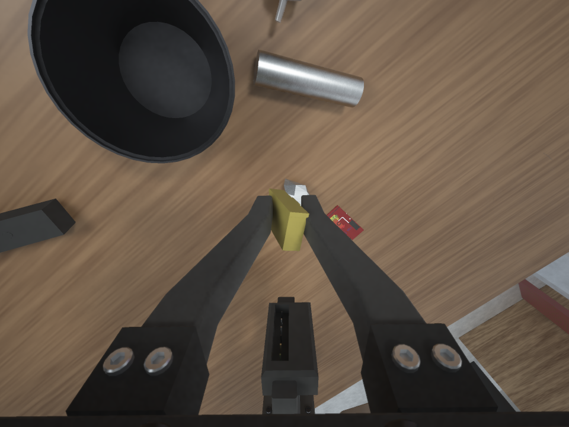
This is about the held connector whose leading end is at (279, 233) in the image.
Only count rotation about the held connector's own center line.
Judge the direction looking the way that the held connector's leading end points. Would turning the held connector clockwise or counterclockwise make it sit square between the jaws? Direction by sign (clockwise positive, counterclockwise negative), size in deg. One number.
17.8
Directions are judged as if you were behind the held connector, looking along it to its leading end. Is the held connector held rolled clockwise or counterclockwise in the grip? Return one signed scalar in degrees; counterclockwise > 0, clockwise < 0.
17.8
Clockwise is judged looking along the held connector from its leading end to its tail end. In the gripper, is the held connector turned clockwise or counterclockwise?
clockwise
